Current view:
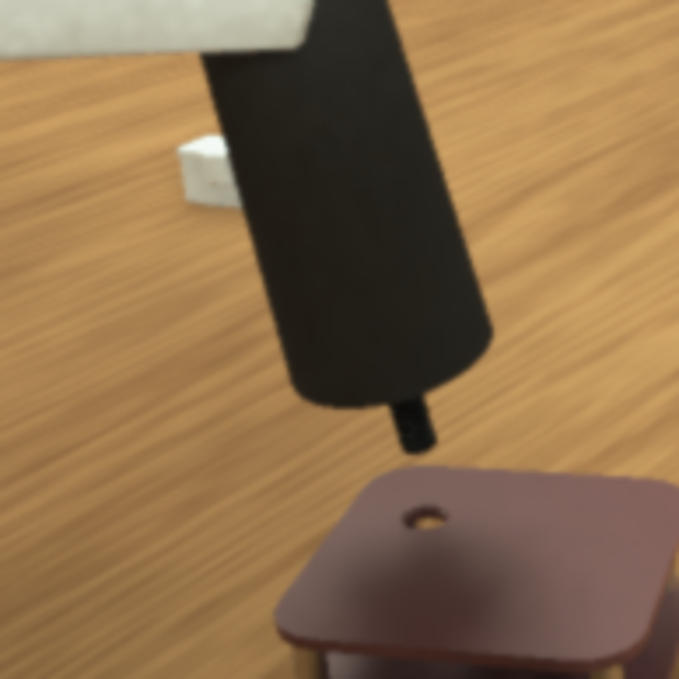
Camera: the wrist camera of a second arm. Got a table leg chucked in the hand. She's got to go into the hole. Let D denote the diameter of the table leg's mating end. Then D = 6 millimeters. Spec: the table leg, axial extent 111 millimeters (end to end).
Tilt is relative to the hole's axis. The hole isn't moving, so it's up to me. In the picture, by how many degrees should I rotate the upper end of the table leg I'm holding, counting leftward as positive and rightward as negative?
-9.6°

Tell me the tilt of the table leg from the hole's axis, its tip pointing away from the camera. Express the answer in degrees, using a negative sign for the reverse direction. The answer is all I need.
5.5

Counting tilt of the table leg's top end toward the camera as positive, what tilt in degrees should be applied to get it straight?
-5.5°

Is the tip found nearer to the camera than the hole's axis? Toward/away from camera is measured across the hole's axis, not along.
no

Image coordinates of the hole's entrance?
(424, 517)

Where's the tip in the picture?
(419, 445)

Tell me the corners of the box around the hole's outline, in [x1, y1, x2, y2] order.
[404, 507, 445, 527]

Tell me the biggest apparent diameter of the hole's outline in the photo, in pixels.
42

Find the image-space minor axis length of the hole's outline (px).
19

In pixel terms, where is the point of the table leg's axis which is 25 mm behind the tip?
(378, 308)

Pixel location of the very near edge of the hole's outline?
(425, 527)

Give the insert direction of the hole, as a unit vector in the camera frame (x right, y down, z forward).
[0.04, 0.92, 0.39]

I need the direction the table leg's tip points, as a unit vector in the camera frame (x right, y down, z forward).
[0.19, 0.85, 0.49]

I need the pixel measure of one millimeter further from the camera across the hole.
2.9

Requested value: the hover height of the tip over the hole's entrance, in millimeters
11.7

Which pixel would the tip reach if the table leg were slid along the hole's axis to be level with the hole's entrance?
(426, 511)
